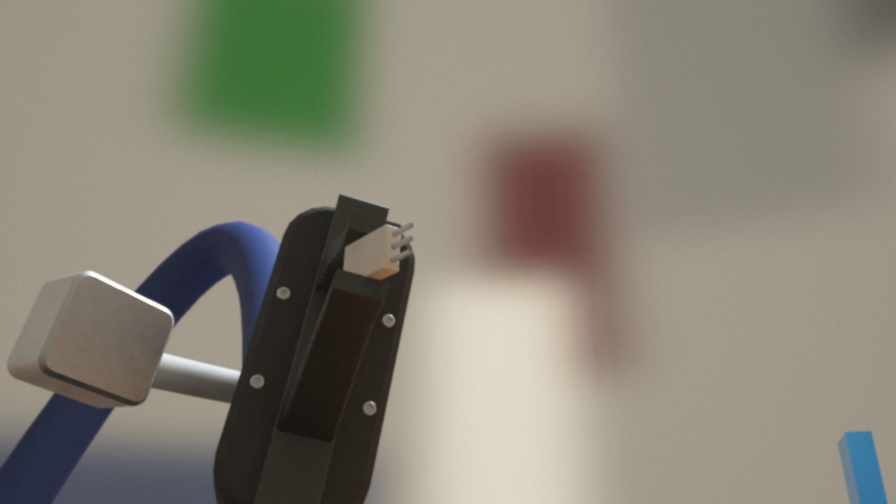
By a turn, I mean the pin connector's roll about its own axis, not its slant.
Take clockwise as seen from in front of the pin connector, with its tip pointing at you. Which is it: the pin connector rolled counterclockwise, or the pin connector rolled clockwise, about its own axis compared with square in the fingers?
counterclockwise
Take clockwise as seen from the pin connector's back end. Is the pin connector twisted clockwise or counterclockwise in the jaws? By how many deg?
clockwise, 10°
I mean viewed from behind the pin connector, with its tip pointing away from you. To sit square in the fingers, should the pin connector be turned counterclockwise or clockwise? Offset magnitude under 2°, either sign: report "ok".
counterclockwise
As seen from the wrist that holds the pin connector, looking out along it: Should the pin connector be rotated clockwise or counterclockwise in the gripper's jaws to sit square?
counterclockwise
